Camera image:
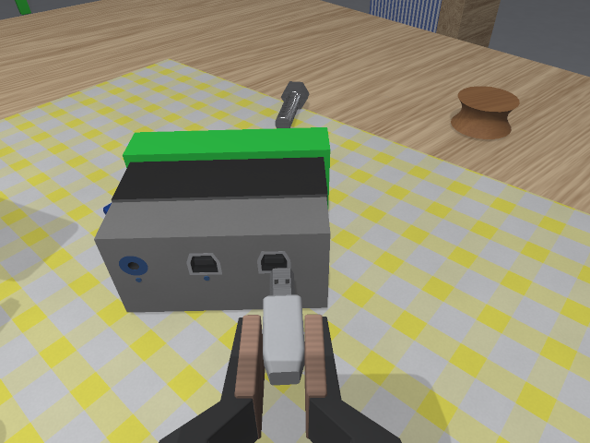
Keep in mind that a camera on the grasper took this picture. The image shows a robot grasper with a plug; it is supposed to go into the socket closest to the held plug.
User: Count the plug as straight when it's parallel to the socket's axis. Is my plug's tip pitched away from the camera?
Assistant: No.
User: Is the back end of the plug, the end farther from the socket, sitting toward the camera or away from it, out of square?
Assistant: Away from it
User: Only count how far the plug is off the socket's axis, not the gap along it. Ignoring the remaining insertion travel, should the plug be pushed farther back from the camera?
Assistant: No.
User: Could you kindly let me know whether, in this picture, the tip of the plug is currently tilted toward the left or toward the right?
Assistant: The tip is tilted toward the left.
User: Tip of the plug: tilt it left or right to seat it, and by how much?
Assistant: Right by 2°
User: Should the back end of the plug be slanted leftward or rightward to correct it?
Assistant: It should be slanted leftward.
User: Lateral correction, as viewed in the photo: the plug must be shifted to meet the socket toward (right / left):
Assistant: Left
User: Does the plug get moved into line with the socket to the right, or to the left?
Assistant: left
